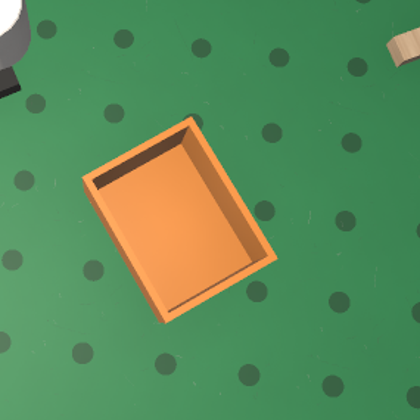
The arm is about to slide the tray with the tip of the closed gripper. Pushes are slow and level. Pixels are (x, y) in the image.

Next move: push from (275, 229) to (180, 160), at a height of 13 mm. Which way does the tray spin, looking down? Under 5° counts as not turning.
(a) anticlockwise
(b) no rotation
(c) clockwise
a
